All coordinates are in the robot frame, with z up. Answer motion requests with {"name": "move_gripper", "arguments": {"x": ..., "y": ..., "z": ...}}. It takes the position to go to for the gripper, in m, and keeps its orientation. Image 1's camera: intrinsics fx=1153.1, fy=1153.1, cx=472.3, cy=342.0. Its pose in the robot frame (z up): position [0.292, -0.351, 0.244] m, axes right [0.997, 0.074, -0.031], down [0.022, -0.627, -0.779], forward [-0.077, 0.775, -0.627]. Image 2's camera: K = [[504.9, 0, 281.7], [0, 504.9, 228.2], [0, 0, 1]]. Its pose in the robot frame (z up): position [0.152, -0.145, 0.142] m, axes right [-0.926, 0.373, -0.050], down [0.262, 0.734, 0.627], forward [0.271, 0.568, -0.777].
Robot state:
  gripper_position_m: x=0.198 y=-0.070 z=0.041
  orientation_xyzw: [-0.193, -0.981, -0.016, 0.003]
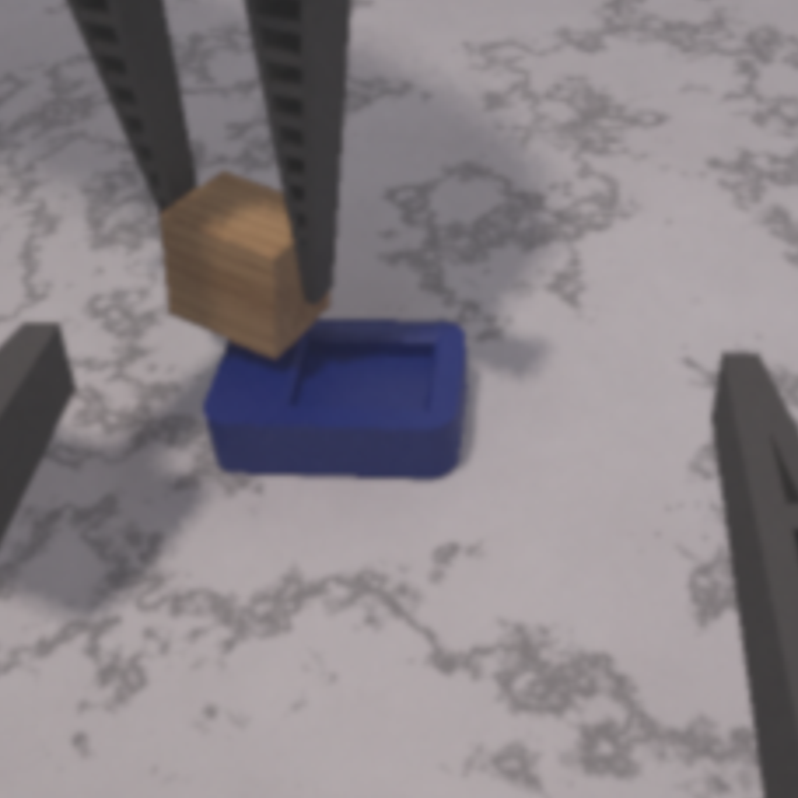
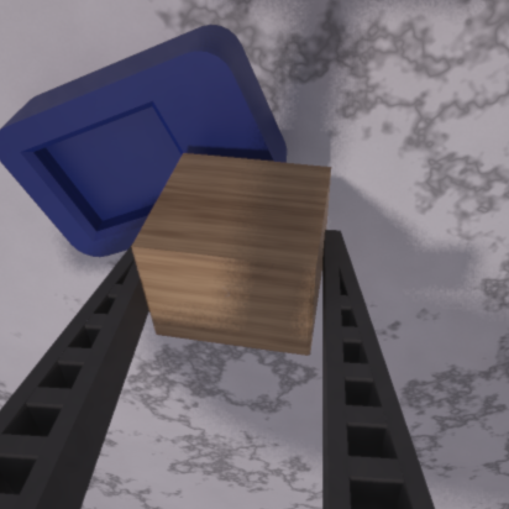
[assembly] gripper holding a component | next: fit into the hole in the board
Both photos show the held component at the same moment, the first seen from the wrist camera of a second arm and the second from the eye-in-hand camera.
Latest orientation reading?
[-0.193, -0.981, -0.016, 0.003]
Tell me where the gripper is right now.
x=0.198 y=-0.070 z=0.041
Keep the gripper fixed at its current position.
{"name": "move_gripper", "arguments": {"x": 0.198, "y": -0.070, "z": 0.041}}
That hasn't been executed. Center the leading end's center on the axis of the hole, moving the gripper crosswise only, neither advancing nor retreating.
{"name": "move_gripper", "arguments": {"x": 0.235, "y": -0.088, "z": 0.041}}
